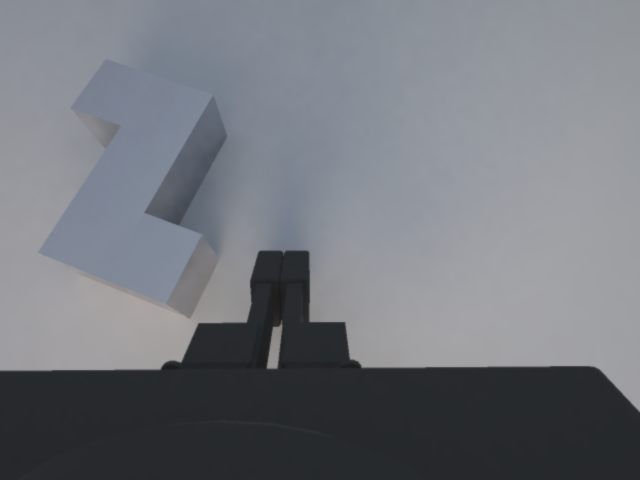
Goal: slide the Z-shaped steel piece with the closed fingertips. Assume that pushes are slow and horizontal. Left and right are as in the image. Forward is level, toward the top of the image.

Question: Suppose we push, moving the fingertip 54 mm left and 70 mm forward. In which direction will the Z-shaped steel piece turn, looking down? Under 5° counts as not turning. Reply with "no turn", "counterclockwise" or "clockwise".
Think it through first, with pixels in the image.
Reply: The push goes from (284, 272) to (157, 105).
In the image, it goes mostly up.
The center of mass is at (146, 185). Projected to the push's height, it's at (151, 190).
The push's line passes right of the center of mass.
Pushing up, right of the center of mass, turns it counterclockwise.
Answer: counterclockwise
